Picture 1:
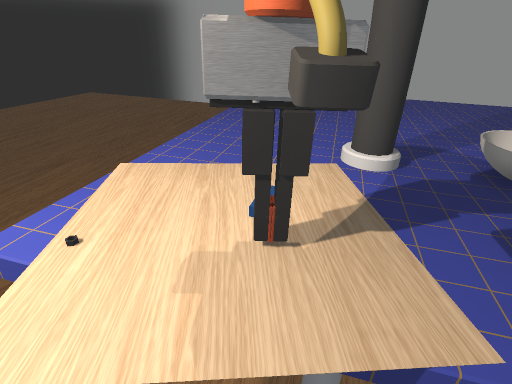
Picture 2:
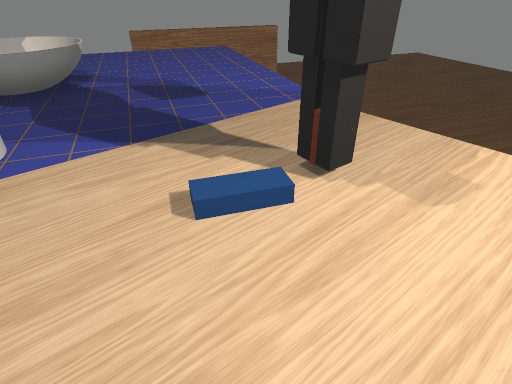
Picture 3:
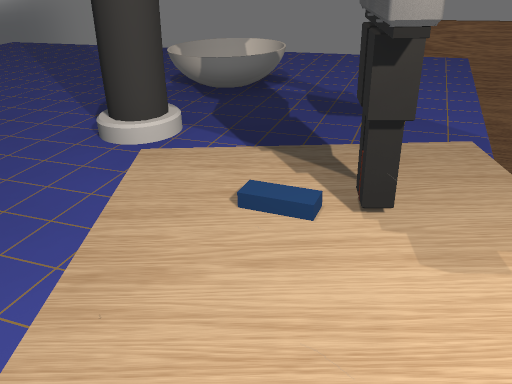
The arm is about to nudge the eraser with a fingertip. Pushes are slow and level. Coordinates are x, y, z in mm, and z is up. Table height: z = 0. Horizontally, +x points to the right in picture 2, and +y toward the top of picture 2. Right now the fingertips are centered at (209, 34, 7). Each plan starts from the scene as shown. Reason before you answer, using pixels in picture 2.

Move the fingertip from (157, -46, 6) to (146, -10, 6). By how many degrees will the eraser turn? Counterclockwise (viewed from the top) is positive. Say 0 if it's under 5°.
Center of mass: (241, 191)
Path: (243, 237) to (226, 196)
Looking along the push, its line passes 9 mm left of the center of mass.
Pushing on the left turns it clockwise.
Answer: -39

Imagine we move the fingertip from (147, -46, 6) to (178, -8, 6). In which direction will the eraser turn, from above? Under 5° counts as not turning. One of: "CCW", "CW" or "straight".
Center of mass: (241, 191)
Path: (223, 237) to (282, 194)
Looking along the push, its line passes 21 mm right of the center of mass.
Pushing on the right turns it counterclockwise.
Answer: CCW
